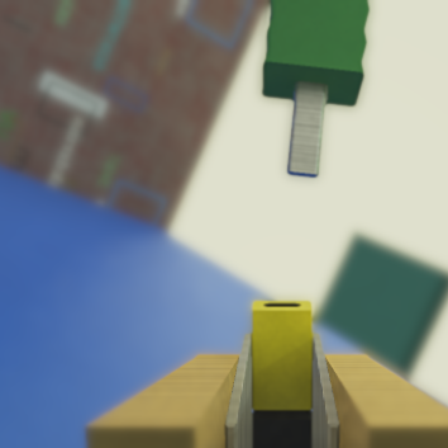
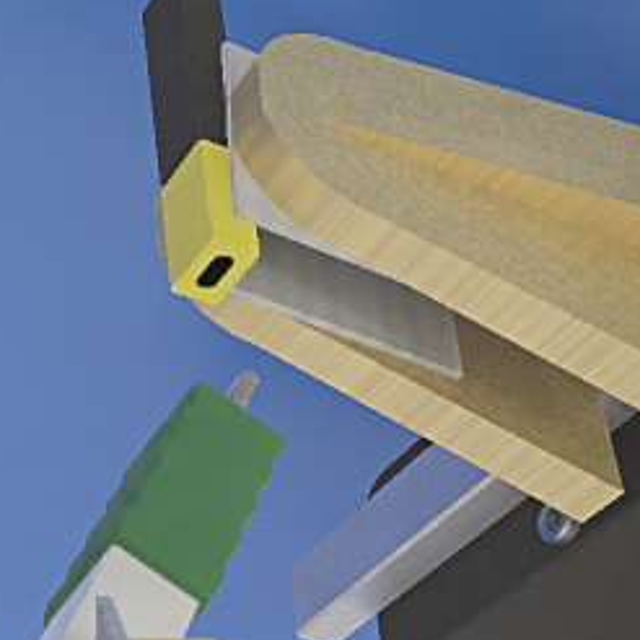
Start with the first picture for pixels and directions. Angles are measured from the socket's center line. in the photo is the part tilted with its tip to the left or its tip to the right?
left
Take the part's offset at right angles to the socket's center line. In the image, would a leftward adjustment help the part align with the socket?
Yes
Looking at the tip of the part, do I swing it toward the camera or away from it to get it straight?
Away
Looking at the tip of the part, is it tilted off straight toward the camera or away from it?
Toward
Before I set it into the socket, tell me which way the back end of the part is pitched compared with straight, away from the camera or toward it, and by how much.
Away from the camera by 29°
